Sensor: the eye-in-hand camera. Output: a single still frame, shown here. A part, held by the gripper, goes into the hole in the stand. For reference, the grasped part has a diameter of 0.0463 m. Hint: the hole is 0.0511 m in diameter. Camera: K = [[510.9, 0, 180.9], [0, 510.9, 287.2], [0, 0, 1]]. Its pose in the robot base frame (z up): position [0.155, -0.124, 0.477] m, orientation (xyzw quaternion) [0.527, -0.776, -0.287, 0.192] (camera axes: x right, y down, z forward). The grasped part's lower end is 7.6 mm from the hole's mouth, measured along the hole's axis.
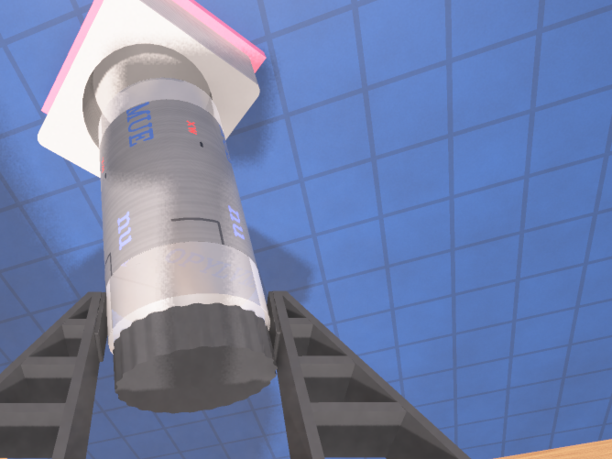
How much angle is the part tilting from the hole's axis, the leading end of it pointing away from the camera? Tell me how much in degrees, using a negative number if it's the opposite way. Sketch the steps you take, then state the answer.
If it were straight, the part would be seen about 23° from end-on
It's seen about 39° from end-on
Its tail end leans 39 - 23 = 16° away from the camera, so its leading end points towards the camera
Final answer: -16

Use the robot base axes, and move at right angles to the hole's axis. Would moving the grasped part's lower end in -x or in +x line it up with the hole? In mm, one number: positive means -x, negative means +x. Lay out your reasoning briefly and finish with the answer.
Move right ≈ -5.0 mm, along [-0.50, -0.86, 0.00]
Move away from the camera ≈ -2.2 mm, along [-0.86, 0.50, 0.00]
x: -5.0 × -0.5 + -2.2 × -0.86 = 4.4 mm
Final answer: -4.4

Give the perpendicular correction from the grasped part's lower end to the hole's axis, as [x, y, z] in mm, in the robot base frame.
[4.4, 3.2, 0.0]

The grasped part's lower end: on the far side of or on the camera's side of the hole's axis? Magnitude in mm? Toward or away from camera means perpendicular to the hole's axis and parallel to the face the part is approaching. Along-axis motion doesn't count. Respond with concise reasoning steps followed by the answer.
Leading end at (159, 128), hole at (148, 113)
Gap along the axis ≈ 7.6 mm
Pushed straight in, it lands at (160, 120)
Its miss has a component of 5.4 px away from the camera
Scale that way ≈ 2.48 px/mm
Offset = 5.4 / 2.48 = 2.2 mm
Final answer: far side, 2.2 mm

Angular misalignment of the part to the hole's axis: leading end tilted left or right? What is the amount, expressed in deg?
left, 9°

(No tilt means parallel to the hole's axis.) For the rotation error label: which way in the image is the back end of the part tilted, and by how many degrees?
Right, 9°

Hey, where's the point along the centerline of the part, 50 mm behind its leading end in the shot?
(174, 228)

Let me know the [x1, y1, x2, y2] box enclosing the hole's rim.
[82, 43, 213, 172]

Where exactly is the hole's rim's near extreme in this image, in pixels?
(155, 44)

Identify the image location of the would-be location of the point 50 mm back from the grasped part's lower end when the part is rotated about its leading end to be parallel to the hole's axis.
(153, 195)
